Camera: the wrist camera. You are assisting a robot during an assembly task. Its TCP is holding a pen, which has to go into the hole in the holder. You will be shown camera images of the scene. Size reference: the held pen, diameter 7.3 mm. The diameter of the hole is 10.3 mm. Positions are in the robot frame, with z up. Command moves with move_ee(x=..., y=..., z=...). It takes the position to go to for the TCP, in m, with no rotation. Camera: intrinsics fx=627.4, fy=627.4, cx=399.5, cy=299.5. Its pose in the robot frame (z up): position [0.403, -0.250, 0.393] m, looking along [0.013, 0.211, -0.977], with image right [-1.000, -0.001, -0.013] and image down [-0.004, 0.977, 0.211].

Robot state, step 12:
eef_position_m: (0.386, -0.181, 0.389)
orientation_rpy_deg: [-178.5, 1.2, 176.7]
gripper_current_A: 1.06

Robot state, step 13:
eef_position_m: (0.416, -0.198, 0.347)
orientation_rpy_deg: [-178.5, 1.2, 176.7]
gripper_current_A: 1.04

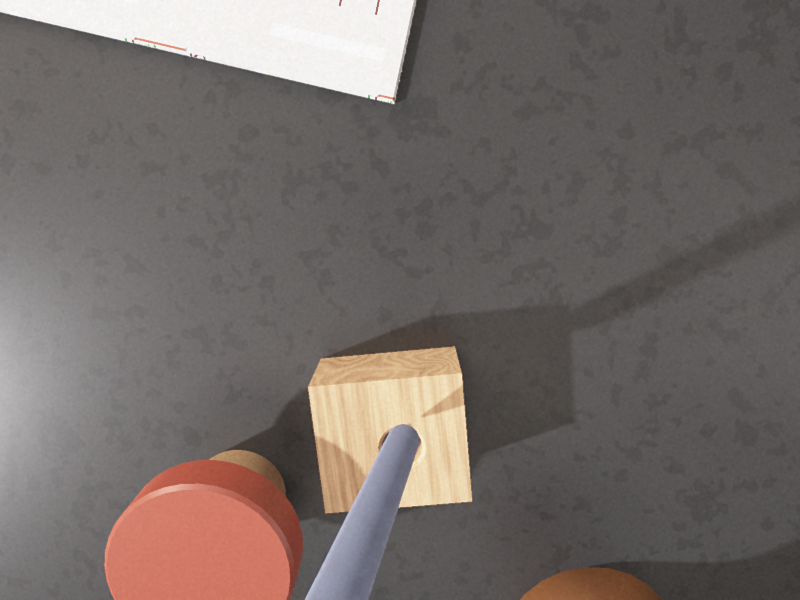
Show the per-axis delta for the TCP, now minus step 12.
(0.030, -0.017, -0.042)
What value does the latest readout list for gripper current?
1.04 A
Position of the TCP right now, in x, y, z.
(0.416, -0.198, 0.347)
